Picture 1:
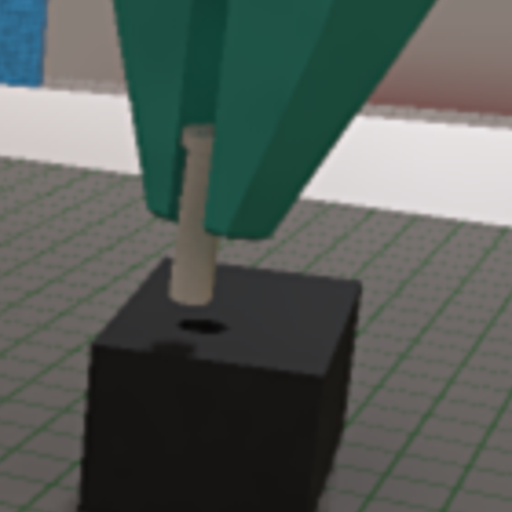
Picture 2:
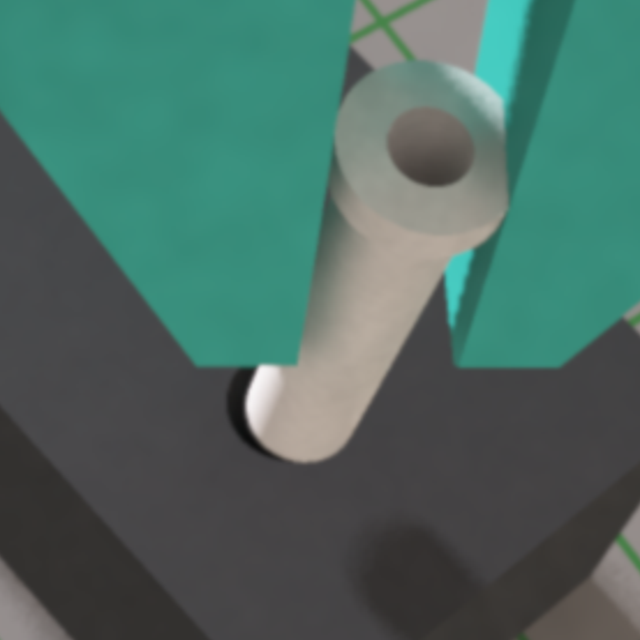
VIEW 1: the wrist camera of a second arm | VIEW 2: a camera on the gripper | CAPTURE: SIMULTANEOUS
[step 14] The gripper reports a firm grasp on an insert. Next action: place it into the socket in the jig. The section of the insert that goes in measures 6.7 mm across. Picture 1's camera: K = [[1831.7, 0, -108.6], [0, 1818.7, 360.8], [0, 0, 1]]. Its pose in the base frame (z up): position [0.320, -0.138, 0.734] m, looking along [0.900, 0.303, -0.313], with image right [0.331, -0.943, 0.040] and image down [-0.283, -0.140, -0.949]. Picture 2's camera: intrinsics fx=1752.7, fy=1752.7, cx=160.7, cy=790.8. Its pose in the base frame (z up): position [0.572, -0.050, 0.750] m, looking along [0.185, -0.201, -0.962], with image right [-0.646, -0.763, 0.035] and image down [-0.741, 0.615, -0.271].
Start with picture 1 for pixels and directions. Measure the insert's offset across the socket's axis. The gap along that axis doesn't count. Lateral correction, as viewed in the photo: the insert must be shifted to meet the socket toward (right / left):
Right

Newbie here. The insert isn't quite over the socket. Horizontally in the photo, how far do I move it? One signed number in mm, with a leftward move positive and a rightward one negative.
-2.5 mm

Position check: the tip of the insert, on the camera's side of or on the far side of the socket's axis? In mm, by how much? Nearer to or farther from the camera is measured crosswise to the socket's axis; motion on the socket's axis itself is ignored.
2.3 mm to the camera's side

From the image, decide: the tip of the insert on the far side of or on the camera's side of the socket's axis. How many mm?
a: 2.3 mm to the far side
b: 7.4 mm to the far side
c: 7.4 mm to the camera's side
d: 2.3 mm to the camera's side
d

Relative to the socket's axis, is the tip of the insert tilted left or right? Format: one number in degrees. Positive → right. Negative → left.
-2

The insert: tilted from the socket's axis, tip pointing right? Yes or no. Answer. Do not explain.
No

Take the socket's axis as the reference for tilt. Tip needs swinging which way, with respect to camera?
Toward the camera.

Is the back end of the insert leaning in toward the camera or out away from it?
toward
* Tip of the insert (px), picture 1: [189, 296]
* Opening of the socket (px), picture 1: [202, 326]
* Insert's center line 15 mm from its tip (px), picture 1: [202, 209]
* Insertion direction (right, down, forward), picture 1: [-0.04, 0.95, 0.31]
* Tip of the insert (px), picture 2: [301, 410]
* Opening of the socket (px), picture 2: [289, 403]
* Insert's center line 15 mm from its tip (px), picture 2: [362, 285]
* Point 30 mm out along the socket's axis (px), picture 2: [354, 102]
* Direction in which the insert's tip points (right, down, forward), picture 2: [-0.14, 0.23, 0.96]
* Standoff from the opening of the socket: 5.4 mm
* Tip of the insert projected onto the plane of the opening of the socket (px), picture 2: [291, 451]
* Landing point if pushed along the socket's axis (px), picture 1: [186, 328]

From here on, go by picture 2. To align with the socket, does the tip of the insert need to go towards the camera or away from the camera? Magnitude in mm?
3.3 mm away

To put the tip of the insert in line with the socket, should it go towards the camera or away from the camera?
Away
